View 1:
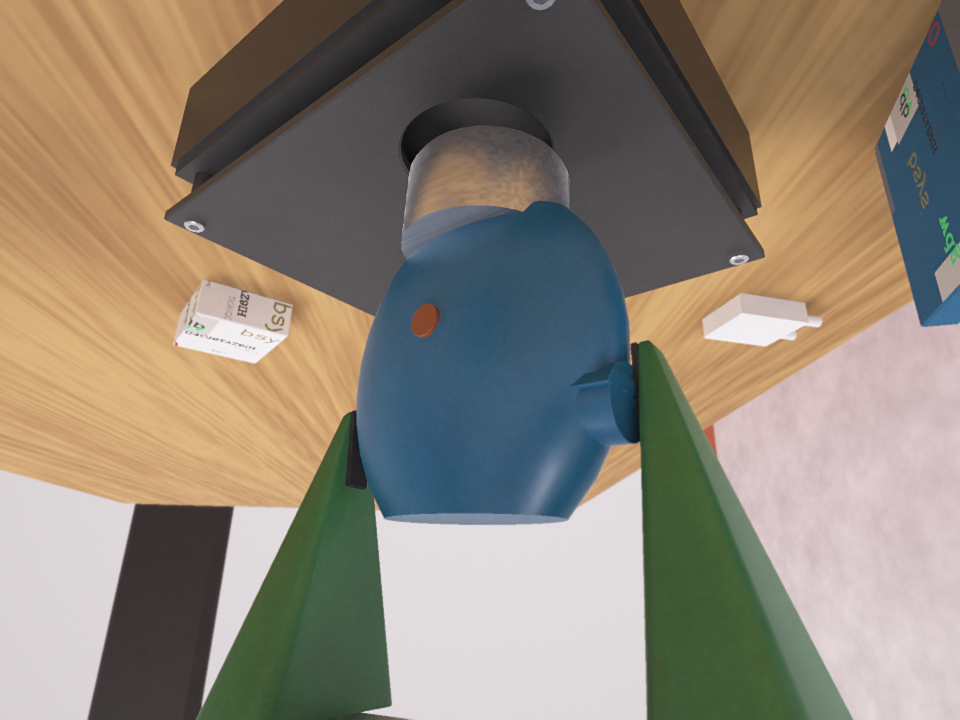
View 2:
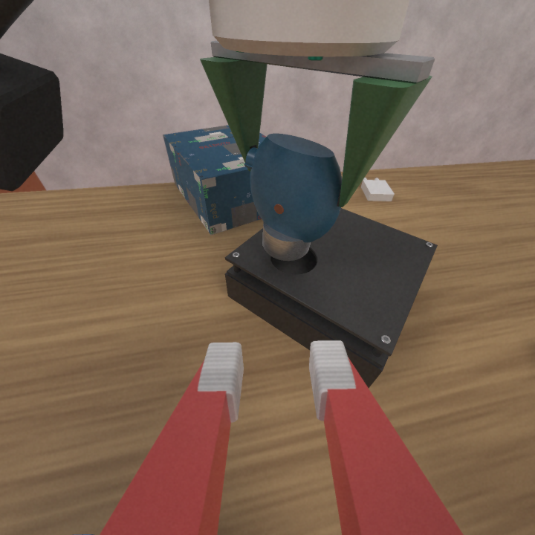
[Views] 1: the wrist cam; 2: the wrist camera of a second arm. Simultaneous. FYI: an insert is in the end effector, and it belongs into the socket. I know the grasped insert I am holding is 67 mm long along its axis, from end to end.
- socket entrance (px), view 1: (476, 157)
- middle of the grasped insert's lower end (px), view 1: (489, 178)
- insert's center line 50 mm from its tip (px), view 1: (474, 420)
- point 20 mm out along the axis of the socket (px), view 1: (474, 237)
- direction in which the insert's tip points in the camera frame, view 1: [0.06, -0.94, 0.34]
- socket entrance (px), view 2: (293, 257)
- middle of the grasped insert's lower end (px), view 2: (285, 244)
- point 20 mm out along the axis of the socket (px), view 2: (296, 234)
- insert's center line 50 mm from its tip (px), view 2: (295, 176)
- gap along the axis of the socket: 10 mm
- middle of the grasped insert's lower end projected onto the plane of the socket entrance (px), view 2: (284, 255)
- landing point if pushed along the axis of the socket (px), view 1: (490, 139)
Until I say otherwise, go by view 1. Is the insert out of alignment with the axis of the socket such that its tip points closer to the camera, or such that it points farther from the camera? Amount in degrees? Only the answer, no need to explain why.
closer, 1°
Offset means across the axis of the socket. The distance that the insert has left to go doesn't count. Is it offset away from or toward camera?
Toward
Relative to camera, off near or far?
Near
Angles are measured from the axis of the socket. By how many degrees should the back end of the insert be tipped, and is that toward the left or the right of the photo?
2°, toward the right.
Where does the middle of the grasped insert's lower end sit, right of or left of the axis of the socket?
right
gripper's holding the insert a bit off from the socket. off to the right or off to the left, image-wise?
to the right
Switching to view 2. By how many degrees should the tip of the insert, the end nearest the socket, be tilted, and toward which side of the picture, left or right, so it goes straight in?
2° to the right
